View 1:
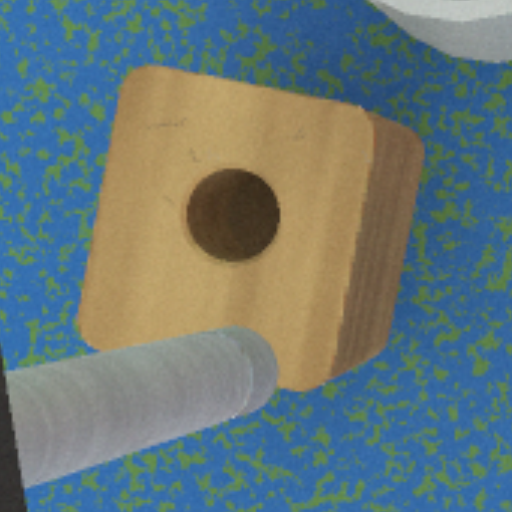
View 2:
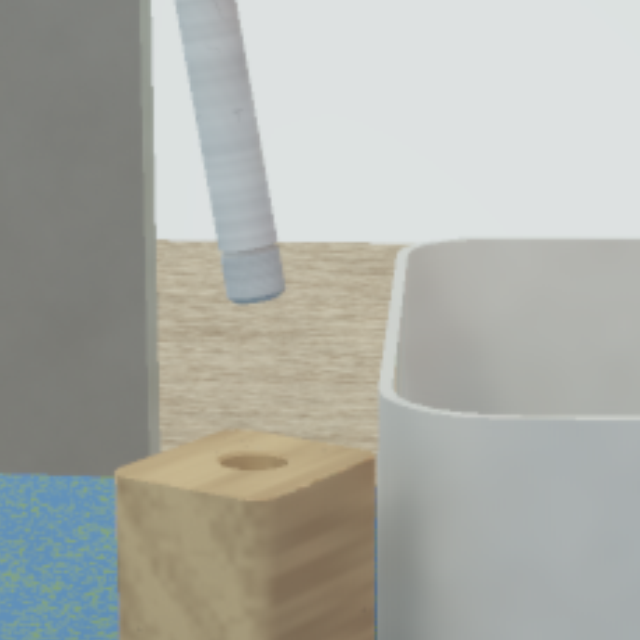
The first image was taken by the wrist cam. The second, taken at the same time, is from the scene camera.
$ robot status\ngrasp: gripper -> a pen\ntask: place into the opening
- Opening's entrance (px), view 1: (231, 215)
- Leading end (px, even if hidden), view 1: (239, 369)
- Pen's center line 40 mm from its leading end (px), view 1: (48, 421)
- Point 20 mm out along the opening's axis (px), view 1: (190, 214)
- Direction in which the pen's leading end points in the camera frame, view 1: [0.17, -0.06, 0.98]
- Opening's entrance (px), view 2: (254, 460)
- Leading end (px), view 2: (257, 299)
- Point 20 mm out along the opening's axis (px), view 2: (253, 344)
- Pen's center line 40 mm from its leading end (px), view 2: (213, 46)
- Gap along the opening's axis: 31 mm
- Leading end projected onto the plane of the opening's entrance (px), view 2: (259, 489)
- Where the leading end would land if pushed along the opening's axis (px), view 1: (297, 347)
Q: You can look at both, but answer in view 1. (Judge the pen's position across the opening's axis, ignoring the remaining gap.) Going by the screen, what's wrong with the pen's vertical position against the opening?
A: It's low
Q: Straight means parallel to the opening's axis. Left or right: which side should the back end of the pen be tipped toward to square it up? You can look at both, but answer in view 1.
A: Right
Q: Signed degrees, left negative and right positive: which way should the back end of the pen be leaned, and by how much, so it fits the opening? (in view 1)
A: +9.7°
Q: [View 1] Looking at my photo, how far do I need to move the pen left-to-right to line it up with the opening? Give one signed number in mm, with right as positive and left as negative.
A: -8 mm
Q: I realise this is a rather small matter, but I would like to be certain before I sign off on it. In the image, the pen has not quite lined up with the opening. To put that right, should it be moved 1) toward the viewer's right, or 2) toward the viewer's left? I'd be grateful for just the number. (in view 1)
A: 2
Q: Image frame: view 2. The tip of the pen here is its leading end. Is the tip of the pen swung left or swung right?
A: It's swung right.
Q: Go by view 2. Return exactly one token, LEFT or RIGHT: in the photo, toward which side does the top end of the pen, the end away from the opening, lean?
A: LEFT
